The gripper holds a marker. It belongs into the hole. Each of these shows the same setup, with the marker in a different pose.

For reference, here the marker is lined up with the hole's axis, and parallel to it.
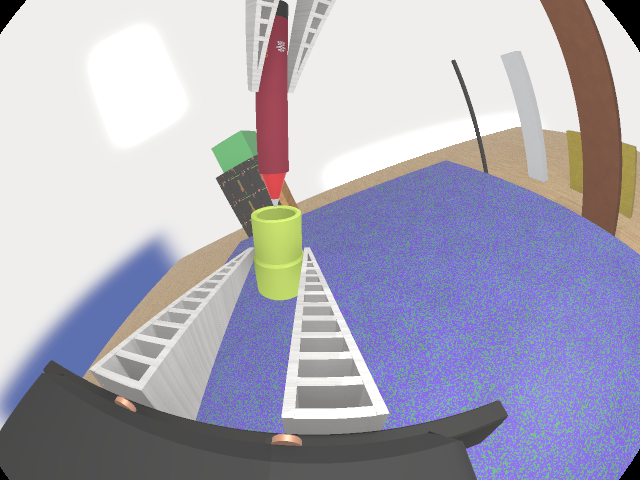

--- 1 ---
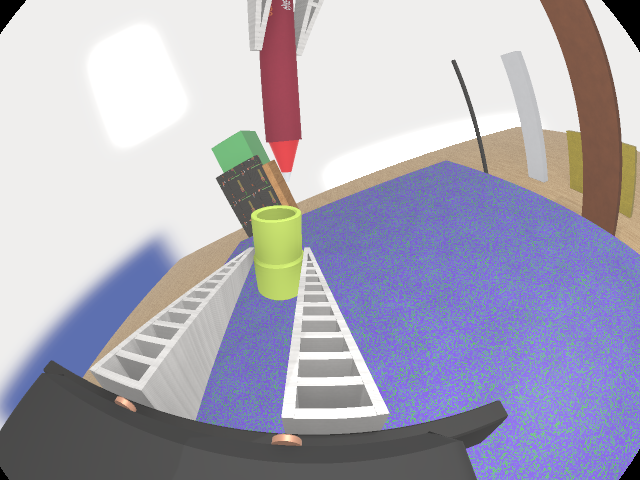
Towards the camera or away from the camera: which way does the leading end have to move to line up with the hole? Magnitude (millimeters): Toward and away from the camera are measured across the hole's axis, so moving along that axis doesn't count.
Away, 15.4 mm
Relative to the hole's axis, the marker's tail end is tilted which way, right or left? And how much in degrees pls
Left, 3 degrees
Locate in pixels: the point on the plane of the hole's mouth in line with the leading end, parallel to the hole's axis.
[289, 221]
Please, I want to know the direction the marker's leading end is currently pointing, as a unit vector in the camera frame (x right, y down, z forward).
[0.06, 0.88, 0.48]

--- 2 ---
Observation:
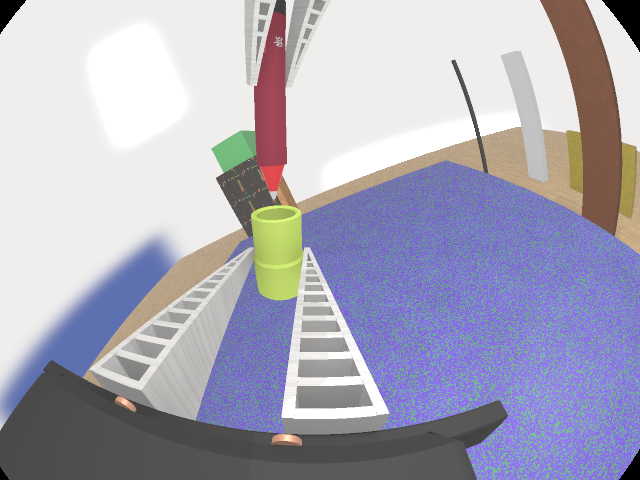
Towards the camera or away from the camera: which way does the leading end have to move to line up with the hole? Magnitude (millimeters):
Towards, 2.6 mm
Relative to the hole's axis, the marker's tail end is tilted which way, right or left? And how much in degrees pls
0 degrees
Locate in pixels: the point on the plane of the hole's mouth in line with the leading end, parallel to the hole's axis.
[274, 211]
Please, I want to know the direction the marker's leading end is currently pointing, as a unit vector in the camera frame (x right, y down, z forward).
[0.00, 0.88, 0.47]

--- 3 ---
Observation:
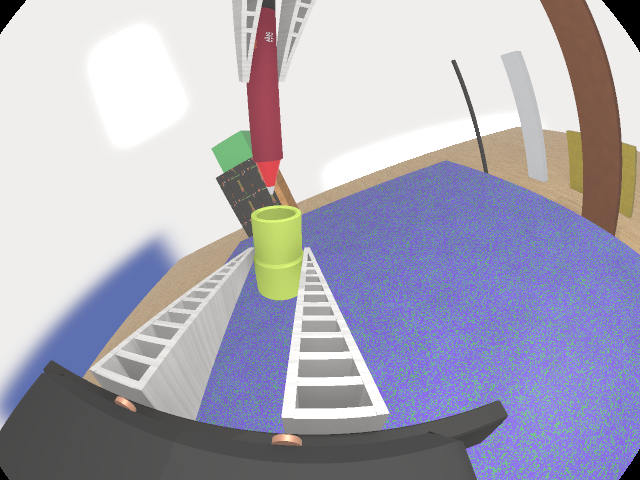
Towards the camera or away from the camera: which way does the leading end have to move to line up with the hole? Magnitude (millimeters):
Towards, 3.5 mm
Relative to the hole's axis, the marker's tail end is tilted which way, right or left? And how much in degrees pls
Left, 3 degrees
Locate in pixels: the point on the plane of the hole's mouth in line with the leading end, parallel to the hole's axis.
[272, 210]
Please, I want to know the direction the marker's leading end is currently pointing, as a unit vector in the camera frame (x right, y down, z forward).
[0.04, 0.87, 0.50]

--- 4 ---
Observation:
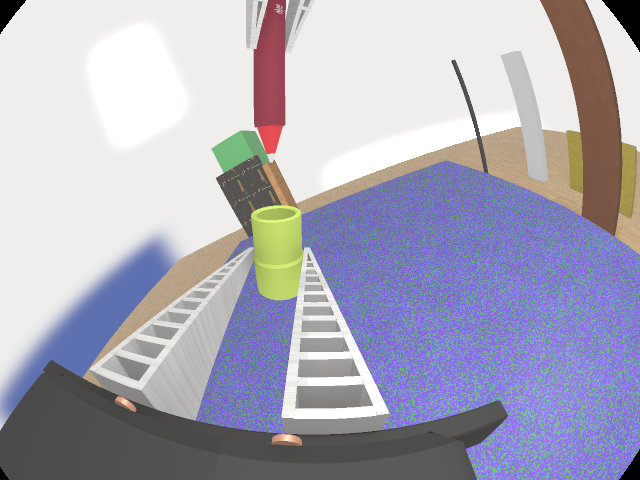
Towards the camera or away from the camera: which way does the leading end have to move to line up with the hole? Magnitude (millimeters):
Towards, 2.1 mm
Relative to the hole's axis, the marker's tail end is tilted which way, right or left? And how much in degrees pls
0 degrees
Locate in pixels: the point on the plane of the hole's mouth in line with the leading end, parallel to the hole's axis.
[274, 211]
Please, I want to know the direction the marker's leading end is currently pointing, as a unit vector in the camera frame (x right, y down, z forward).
[0.00, 0.88, 0.47]

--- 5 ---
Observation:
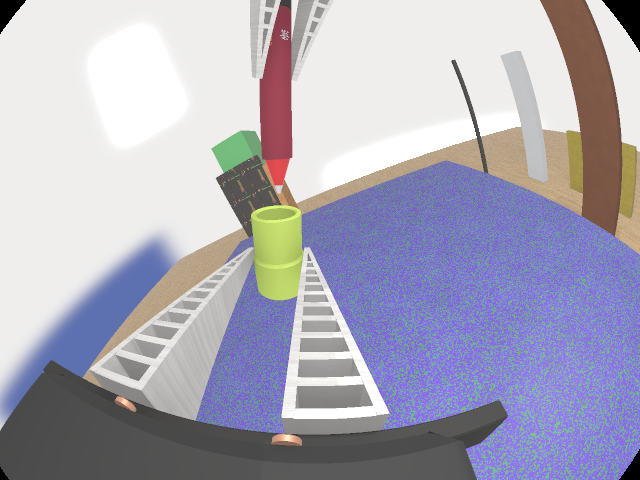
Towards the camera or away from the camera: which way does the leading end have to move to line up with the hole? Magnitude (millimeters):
Towards, 1.1 mm
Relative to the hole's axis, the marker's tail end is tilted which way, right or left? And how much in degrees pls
0 degrees
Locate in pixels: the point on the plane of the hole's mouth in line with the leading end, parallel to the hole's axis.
[280, 211]
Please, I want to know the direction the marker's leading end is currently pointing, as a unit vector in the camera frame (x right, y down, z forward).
[0.01, 0.88, 0.47]

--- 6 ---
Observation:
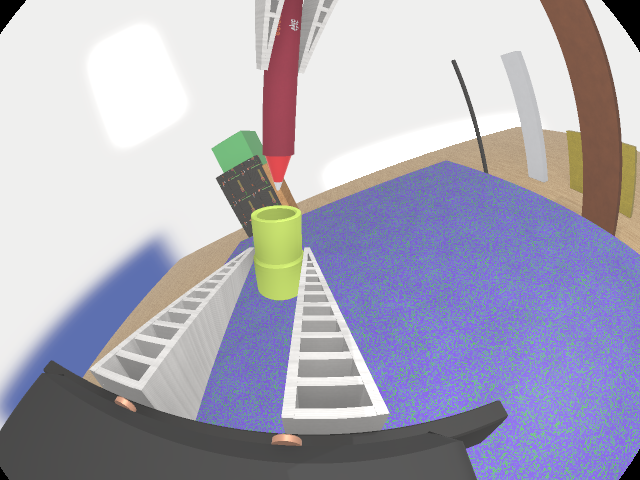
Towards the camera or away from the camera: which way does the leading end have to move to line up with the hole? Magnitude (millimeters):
Away, 1.5 mm
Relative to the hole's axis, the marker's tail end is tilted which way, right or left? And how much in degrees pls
Right, 2 degrees
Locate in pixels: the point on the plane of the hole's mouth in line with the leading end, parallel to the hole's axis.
[279, 213]
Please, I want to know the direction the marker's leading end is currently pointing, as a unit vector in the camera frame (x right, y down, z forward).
[-0.06, 0.84, 0.54]

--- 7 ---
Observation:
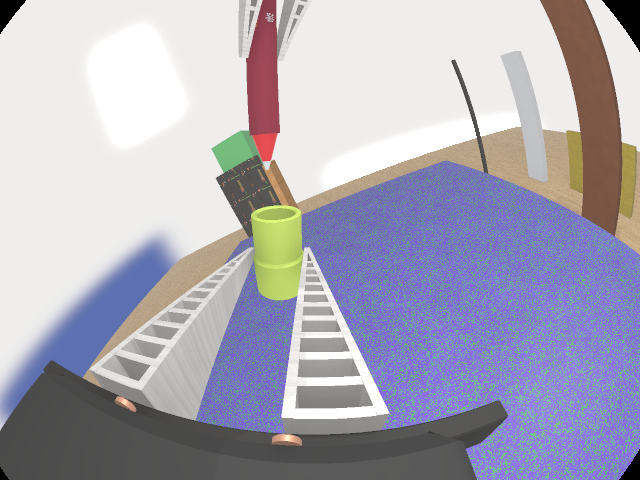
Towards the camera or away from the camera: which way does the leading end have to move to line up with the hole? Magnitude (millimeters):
Towards, 4.3 mm
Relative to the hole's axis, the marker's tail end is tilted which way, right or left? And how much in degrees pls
Left, 2 degrees
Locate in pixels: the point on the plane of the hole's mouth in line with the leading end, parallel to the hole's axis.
[269, 210]
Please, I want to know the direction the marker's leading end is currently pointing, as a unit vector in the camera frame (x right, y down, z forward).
[0.03, 0.88, 0.47]
